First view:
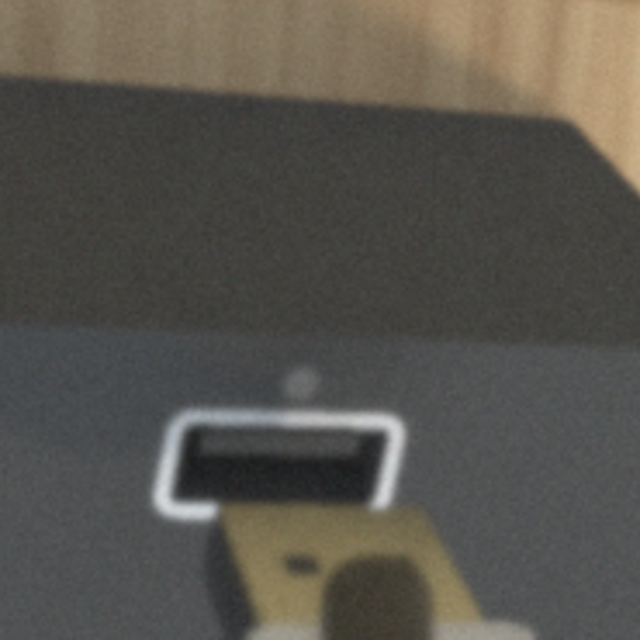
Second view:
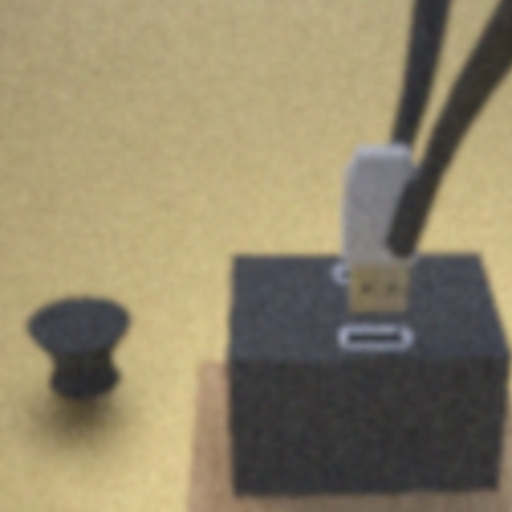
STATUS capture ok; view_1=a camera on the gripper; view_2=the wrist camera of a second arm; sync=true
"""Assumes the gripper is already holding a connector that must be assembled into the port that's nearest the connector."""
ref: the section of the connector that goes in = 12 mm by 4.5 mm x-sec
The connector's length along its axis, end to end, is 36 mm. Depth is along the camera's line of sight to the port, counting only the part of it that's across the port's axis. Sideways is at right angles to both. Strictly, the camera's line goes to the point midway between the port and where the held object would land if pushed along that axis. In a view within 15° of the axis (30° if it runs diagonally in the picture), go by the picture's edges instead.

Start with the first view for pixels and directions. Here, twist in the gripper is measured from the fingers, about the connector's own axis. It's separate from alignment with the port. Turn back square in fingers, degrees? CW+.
-12°

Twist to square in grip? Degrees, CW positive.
-12°
